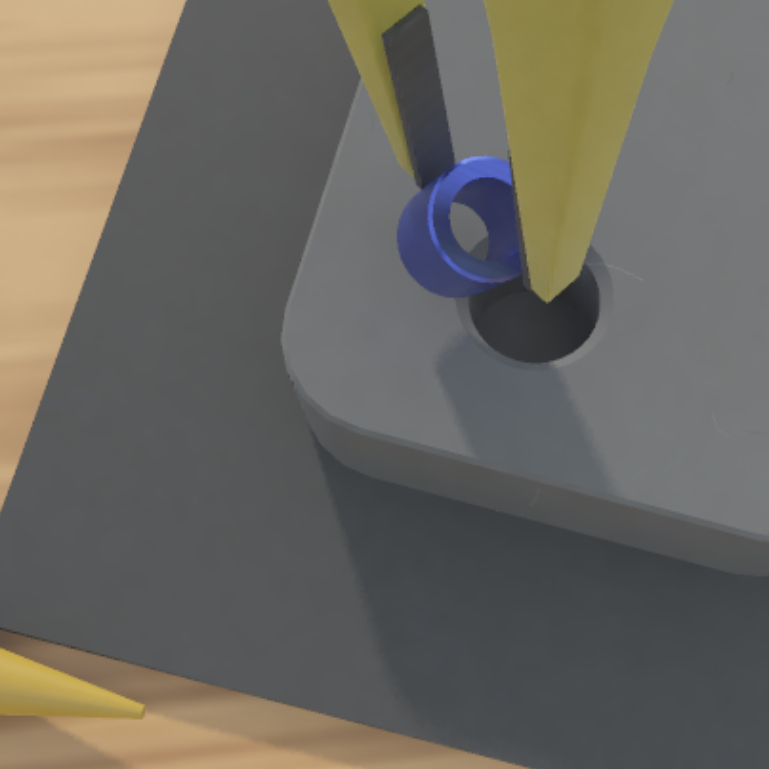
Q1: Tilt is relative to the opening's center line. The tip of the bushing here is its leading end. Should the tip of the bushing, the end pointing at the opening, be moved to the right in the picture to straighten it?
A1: Yes

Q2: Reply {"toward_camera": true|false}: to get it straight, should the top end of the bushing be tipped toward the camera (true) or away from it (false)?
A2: {"toward_camera": false}

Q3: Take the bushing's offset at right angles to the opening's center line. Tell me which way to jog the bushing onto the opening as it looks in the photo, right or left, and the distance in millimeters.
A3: Right, 9.3 millimeters

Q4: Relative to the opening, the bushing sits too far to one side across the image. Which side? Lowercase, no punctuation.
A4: left

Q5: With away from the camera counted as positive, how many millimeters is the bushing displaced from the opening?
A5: 4.3 mm
